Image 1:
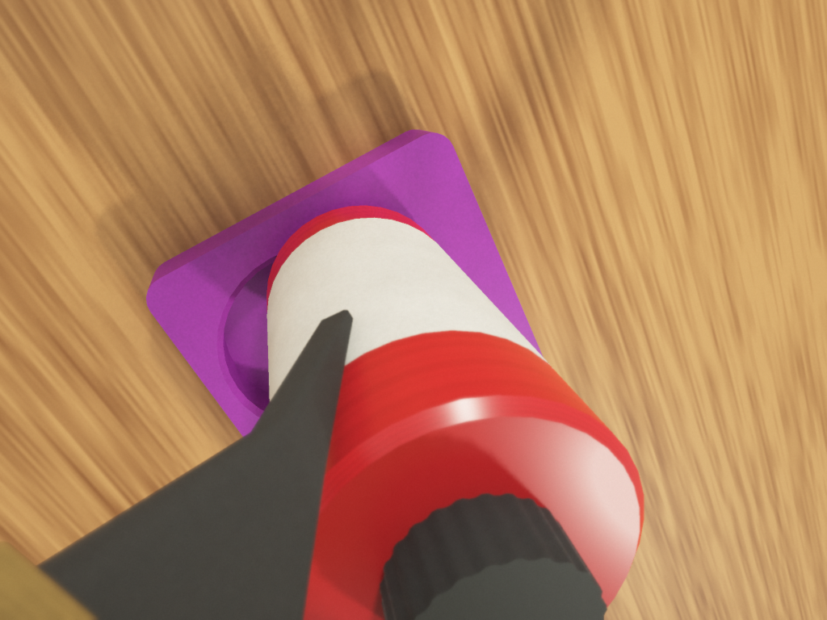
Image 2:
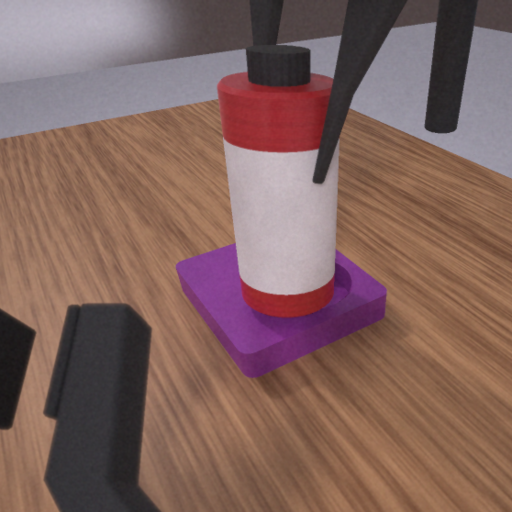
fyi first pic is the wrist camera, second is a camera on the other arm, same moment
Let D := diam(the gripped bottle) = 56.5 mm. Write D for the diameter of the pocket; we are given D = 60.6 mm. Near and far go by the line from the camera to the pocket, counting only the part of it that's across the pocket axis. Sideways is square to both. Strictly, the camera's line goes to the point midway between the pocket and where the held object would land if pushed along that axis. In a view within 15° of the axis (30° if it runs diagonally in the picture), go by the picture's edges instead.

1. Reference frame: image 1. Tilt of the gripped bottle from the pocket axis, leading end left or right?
right

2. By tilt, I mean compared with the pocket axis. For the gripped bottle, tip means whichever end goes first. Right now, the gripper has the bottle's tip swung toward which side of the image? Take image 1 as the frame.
Right

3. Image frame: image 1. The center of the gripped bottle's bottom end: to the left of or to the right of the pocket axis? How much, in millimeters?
right, 17.6 mm

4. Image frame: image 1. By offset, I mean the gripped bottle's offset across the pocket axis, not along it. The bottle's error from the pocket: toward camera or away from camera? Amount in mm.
Toward camera, 10.6 mm.

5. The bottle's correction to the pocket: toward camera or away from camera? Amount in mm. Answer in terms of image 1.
Away from camera, 10.6 mm.

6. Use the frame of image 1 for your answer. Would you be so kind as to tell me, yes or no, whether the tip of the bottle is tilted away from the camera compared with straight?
No

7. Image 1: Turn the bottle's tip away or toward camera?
away
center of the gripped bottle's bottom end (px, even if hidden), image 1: x=359, y=293
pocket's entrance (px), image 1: x=321, y=342
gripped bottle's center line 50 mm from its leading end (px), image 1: x=390, y=367
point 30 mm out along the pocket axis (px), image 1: x=337, y=382
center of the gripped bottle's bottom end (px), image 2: x=288, y=292
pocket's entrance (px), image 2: x=305, y=279
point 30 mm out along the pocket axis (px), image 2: x=302, y=238
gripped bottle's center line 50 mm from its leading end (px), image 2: x=285, y=215
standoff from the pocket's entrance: 3.1 mm
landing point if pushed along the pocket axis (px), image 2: x=288, y=296
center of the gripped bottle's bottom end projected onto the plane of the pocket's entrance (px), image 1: x=357, y=290

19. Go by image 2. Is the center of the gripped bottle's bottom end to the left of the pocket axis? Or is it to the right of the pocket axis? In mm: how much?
left, 11.6 mm

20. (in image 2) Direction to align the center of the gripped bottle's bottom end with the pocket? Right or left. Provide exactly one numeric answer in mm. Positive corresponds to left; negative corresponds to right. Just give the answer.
-11.6
